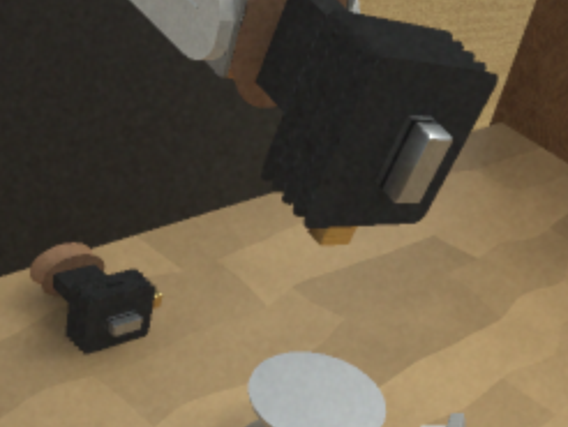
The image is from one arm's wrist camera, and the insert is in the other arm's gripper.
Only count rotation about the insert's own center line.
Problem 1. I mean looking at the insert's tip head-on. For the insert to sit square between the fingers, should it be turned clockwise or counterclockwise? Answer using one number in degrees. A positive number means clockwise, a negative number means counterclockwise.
-7
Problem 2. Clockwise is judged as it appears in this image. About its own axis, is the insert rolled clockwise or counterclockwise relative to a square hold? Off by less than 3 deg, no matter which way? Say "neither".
Clockwise
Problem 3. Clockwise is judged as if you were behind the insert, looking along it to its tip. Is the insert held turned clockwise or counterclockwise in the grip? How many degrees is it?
Counterclockwise, 7 deg
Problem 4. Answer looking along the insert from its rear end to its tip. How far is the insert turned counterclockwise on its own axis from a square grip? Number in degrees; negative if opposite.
7
